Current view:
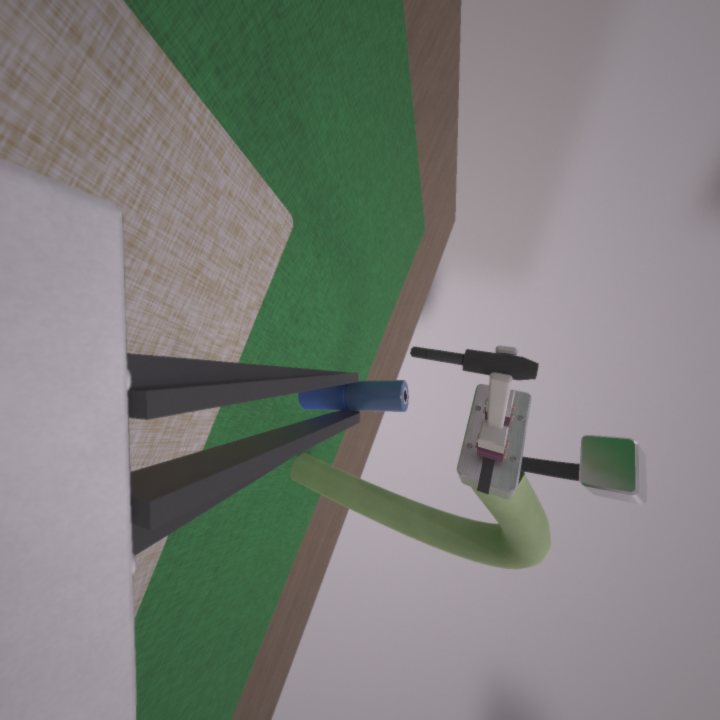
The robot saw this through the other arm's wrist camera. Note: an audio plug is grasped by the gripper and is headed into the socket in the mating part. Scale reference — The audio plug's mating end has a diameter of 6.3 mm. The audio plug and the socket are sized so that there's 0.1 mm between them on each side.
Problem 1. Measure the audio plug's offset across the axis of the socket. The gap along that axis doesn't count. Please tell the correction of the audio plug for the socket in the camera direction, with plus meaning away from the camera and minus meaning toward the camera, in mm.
-16.2 mm
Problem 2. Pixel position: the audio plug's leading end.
(411, 351)
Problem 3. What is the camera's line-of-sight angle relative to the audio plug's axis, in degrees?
72
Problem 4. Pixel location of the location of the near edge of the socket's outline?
(403, 396)
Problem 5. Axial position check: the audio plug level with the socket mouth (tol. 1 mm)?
yes
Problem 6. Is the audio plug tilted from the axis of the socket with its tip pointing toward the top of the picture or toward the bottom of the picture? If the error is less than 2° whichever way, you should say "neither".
up
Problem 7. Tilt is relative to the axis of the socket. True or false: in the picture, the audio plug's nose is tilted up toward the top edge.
True
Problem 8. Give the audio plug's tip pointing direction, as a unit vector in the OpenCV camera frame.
[-0.87, -0.16, 0.47]
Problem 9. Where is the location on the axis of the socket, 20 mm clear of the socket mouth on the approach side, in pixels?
(444, 396)
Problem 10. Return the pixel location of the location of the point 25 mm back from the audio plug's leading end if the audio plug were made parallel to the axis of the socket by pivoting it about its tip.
(456, 348)
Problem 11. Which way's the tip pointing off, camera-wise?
Away from the camera.
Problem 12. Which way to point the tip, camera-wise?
Toward the camera.
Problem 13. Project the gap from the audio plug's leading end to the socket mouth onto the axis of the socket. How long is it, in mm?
0.7 mm
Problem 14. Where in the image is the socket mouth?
(405, 395)
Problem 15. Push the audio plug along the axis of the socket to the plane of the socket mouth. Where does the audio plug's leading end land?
(410, 351)
